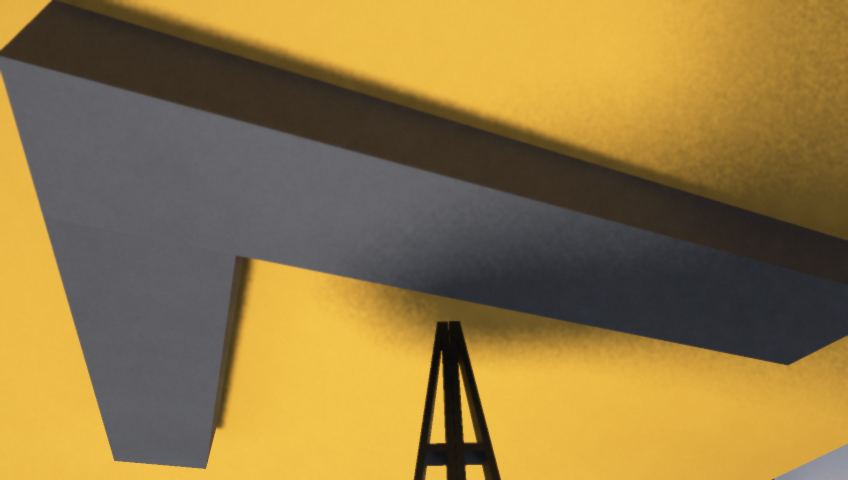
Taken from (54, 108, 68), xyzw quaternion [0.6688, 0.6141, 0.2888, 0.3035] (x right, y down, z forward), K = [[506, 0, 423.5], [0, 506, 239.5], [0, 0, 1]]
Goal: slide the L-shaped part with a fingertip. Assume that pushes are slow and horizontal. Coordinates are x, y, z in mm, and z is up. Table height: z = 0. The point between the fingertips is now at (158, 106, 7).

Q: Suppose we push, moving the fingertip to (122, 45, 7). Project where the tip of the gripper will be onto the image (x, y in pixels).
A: (111, 246)

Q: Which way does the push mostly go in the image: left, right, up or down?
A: left

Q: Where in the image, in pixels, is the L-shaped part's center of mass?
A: (334, 303)

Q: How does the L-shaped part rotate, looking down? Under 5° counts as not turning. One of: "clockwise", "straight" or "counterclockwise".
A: straight

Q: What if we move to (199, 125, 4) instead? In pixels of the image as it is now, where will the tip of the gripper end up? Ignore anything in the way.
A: (517, 385)
